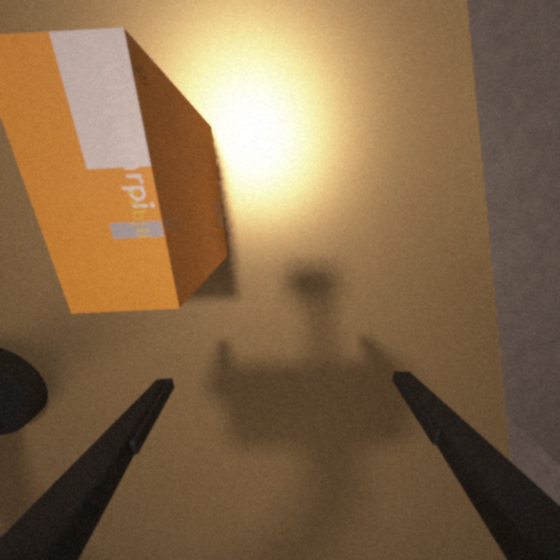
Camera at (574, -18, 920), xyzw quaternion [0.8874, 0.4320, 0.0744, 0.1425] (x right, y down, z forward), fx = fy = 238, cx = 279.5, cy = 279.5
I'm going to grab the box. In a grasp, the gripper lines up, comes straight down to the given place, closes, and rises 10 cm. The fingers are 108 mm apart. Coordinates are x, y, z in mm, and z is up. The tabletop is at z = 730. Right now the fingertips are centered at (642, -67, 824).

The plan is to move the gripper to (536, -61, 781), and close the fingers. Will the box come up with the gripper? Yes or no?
Yes

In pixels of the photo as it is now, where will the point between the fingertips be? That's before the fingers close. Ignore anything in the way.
(172, 194)

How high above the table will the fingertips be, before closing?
51 mm
